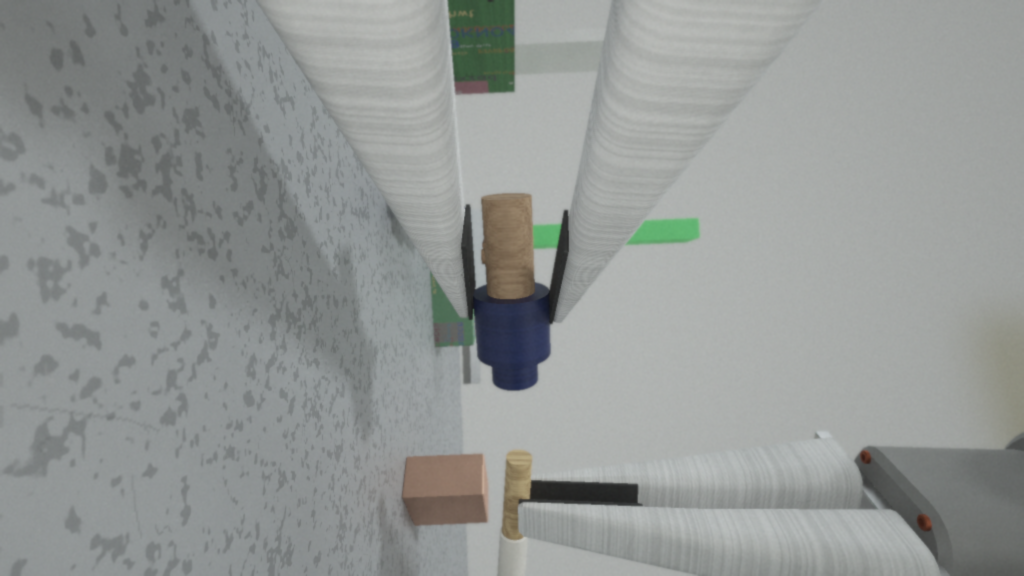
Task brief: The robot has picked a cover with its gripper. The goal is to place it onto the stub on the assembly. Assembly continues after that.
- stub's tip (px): [519, 457]
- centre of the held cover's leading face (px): [515, 380]
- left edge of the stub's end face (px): [506, 456]
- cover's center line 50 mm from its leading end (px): [508, 237]
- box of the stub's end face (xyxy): [506, 449, 532, 465]
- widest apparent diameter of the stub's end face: 27 px
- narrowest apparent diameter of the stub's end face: 16 px
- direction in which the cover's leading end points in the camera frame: [0.05, 0.95, 0.30]
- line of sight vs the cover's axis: 62.5 deg
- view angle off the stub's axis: 55.0 deg
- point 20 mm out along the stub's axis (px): [522, 408]
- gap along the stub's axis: 31.8 mm
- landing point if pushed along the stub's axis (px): [510, 459]
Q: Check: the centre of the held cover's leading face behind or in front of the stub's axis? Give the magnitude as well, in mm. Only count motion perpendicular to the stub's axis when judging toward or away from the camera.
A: in front, 2.0 mm
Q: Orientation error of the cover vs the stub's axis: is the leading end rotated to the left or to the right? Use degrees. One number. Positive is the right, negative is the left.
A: 5.8
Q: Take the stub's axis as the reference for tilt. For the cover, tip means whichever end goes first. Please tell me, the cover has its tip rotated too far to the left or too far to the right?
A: Too far to the right.
